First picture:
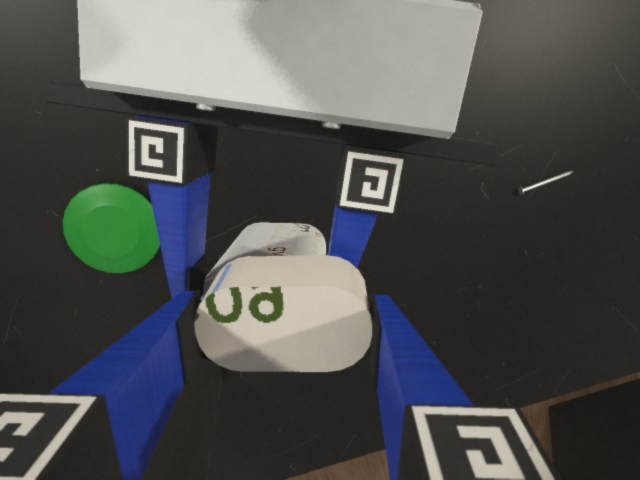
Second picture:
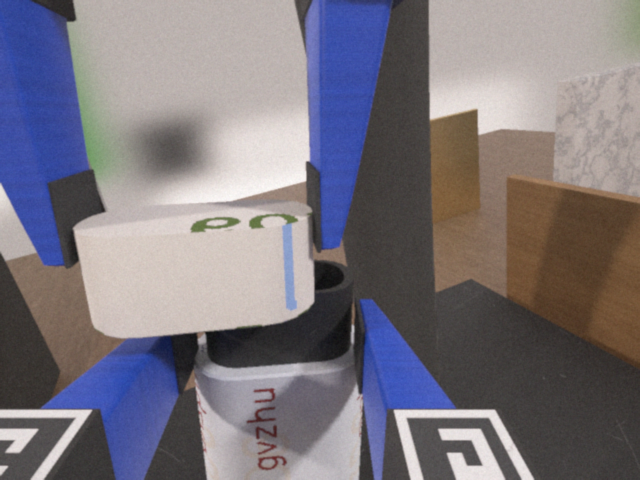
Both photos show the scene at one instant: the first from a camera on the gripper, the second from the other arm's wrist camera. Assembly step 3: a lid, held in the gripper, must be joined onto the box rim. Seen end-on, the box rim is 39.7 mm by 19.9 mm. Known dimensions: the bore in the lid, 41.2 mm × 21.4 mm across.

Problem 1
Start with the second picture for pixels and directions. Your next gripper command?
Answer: Swing the lid's tail end 3° toward the viewer, pivoting on its leading end. Move the lid 16 mm to the right and 17 mm away from the viewer. Then slide it straight on.
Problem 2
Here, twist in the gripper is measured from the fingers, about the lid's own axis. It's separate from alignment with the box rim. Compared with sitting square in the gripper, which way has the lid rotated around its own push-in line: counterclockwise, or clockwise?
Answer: It has rotated counterclockwise, by 2 degrees.
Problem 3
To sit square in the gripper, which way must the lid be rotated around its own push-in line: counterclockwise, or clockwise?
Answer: It must be rotated clockwise, by 2 degrees.
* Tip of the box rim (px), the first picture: (244, 339)
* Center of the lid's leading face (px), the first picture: (290, 294)
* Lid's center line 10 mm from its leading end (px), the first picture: (286, 311)
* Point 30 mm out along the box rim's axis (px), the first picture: (218, 404)
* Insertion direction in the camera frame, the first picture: [0.05, -0.29, 0.96]
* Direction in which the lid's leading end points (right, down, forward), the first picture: [0.03, -0.34, 0.94]
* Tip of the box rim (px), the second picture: (278, 276)
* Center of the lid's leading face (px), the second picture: (209, 302)
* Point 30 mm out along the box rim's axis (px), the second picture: (274, 162)
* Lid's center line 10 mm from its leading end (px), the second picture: (204, 258)
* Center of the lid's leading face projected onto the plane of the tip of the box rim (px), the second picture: (211, 317)
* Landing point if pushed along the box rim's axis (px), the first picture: (291, 288)
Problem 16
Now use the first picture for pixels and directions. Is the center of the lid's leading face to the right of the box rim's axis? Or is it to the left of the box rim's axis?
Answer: Right
